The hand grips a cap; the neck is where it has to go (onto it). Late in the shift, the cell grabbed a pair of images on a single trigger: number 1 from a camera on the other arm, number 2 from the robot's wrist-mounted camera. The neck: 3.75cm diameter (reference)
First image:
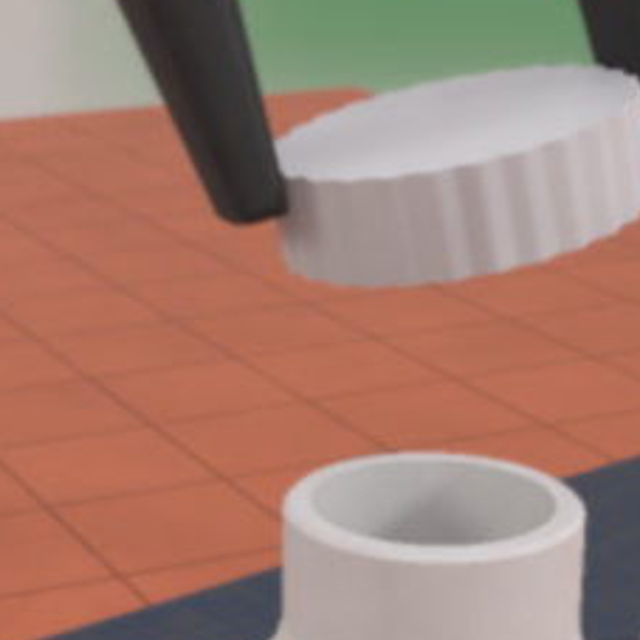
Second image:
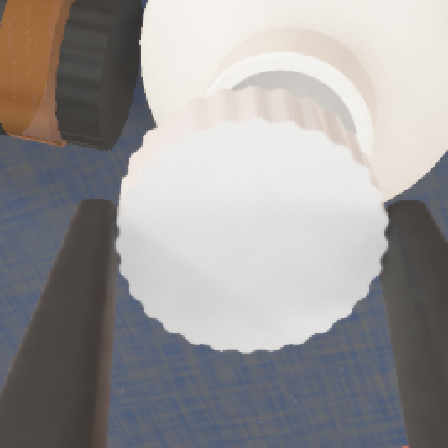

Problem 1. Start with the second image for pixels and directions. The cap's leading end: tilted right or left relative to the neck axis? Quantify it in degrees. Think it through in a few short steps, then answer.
Leading end at (247, 207)
10 mm back along its center line: (250, 237)
If it were straight, that would be at (237, 236)
The difference has a component of 12.6 px right
At about 6.14 px/mm, that's 12.6 / 6.14 = 2.1 mm
Its rear end leans asin(2.1 / 10) = 12° that way, so its leading end points left
So: 12° left
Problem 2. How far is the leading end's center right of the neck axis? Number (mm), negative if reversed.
-2.5
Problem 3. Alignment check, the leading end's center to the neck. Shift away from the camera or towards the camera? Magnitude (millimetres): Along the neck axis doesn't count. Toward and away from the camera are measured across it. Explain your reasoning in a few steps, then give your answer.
The second image: leading end at (247, 207), neck at (281, 142)
The first image: leading end at (466, 221), neck at (432, 500)
Let g be the gap along the axis, d the offset away from the second image's camera, and s the offset to the right in the second image
s ≈ -2.5 mm
In the second image it looks 12.2 mm out along the axis: 0.42 g + 0.91 d + 0.01 s = 12.2
In the first image it looks 33.2 mm out along the axis: 0.94 g + 0.35 d - 0.05 s = 33.2
Solving: g = 36.4 mm, d = -3.4 mm
So: 3.4 mm away
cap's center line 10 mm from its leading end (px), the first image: (451, 140)
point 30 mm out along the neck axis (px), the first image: (439, 269)
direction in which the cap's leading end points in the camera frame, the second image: [0.00, -0.58, 0.82]
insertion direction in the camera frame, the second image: [0.21, -0.55, 0.81]
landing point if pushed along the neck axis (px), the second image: (274, 123)
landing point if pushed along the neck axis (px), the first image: (457, 510)
